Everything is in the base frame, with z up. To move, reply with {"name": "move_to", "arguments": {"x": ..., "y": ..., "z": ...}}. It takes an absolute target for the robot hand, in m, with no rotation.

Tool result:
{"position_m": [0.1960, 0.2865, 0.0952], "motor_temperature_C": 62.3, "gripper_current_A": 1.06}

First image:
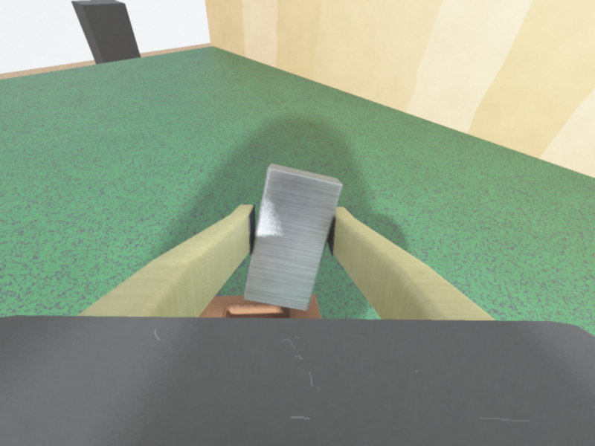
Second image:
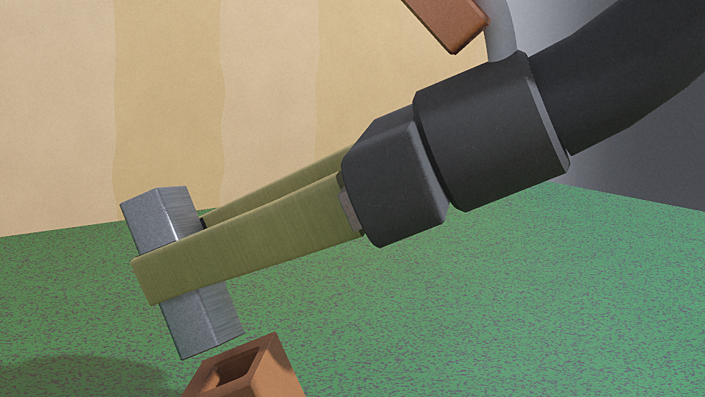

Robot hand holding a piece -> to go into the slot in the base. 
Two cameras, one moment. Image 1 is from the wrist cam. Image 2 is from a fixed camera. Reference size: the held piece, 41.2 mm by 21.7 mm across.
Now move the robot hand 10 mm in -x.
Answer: {"name": "move_to", "arguments": {"x": 0.1860, "y": 0.2865, "z": 0.0952}}
